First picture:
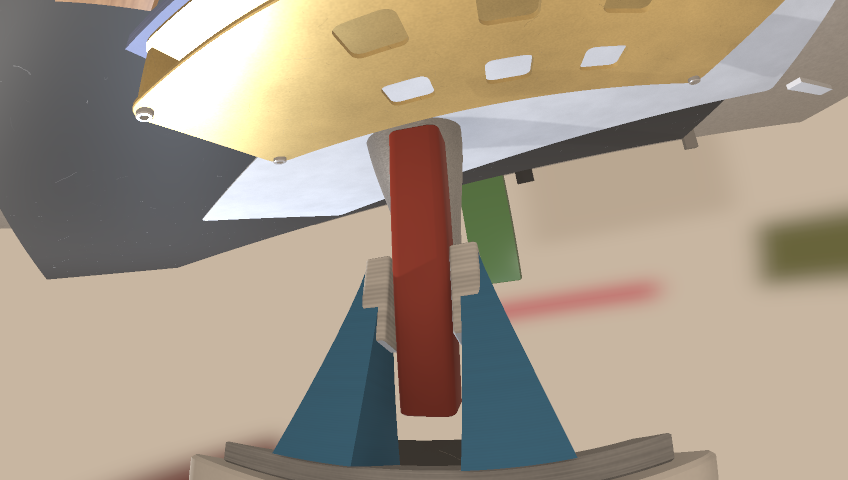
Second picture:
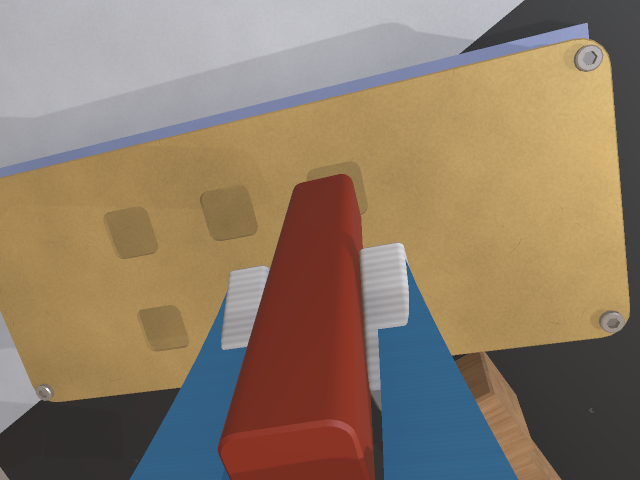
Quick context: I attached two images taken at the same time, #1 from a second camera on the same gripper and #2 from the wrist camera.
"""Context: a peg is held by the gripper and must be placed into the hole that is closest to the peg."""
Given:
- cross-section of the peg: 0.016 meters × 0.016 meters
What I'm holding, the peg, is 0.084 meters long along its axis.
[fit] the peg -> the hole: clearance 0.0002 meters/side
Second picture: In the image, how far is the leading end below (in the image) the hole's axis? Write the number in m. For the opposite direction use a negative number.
0.000
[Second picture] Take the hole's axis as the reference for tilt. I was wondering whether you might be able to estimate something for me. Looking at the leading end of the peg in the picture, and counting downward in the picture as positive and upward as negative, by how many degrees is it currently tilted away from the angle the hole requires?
-8°
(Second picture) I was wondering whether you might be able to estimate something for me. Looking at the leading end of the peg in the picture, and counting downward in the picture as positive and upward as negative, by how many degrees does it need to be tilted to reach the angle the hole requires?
+8°
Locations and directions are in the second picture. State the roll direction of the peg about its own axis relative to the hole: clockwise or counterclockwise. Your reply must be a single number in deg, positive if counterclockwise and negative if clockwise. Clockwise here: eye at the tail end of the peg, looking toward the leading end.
0
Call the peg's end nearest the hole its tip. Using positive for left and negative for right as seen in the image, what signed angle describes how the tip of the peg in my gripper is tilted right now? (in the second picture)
6°
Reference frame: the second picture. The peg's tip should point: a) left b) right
b
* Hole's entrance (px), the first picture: [409, 92]
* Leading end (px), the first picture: [417, 138]
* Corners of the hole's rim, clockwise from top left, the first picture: [378, 88], [427, 74], [436, 96], [394, 107]
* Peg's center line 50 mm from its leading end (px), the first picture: [426, 295]
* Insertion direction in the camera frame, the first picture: [-0.17, -0.99, 0.05]
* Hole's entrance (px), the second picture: [337, 192]
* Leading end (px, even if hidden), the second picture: [327, 206]
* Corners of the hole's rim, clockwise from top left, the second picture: [304, 170], [358, 159], [369, 213], [316, 223]
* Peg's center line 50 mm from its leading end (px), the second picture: [316, 313]
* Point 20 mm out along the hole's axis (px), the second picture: [326, 207]
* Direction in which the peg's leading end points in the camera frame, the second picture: [0.05, -0.43, 0.90]
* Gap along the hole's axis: 0.018 m
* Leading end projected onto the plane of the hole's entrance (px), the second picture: [336, 192]
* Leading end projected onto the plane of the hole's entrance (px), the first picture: [409, 91]
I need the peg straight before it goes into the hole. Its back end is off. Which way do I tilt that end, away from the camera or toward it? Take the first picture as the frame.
Away from the camera.
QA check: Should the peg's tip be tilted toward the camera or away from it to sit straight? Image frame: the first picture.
The tip should be tilted 9° toward the camera.
